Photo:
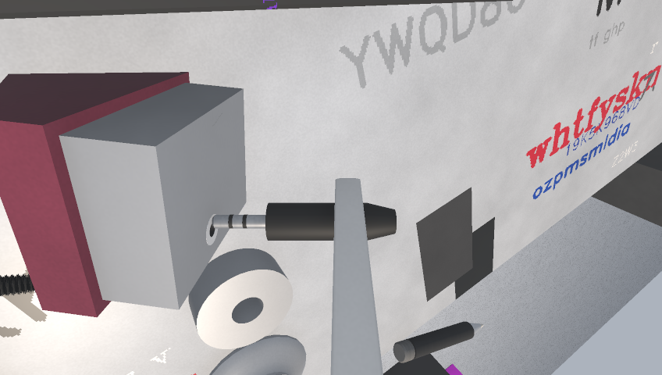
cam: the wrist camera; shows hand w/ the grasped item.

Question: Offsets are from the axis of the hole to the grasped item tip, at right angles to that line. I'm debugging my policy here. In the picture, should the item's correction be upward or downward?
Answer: Downward
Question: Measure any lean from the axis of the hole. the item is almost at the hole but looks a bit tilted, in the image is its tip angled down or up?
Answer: its tip is angled down.
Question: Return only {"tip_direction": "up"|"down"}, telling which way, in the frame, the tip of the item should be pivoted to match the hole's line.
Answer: {"tip_direction": "up"}
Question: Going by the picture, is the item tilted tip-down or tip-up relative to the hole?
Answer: tip-down
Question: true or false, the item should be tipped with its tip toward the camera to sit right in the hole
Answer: false
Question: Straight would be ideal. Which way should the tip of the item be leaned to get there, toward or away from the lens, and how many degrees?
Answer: Away from the lens, 2°
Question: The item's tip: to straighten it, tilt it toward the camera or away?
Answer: Away, by 2°.
